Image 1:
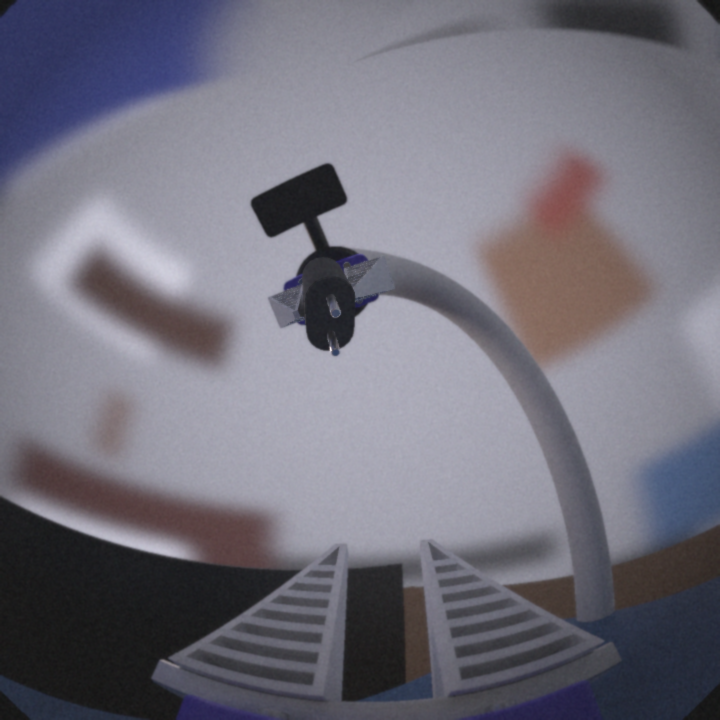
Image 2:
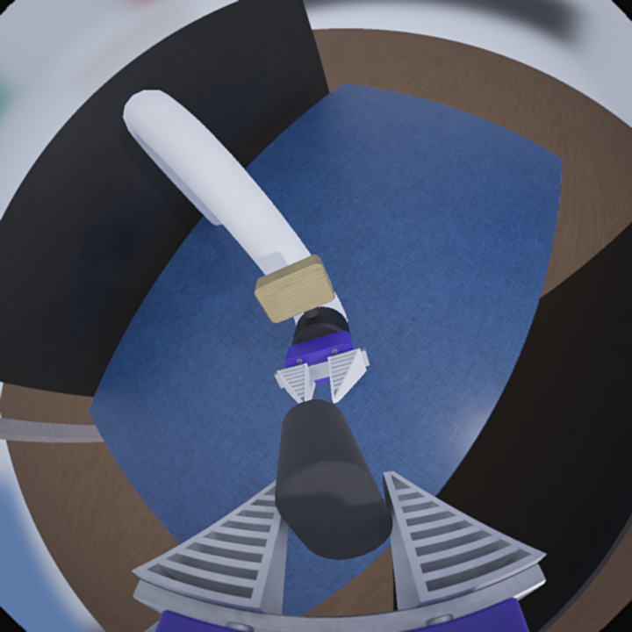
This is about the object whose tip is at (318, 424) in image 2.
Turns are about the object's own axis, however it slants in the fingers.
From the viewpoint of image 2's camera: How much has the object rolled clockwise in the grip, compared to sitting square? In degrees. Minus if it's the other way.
-20.7
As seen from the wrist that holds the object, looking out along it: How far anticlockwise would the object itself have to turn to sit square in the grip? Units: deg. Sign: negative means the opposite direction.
-20.7
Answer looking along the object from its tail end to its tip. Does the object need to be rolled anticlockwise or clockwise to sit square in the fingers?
Clockwise
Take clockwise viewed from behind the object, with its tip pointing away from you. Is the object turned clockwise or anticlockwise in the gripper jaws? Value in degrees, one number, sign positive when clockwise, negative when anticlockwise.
-20.7
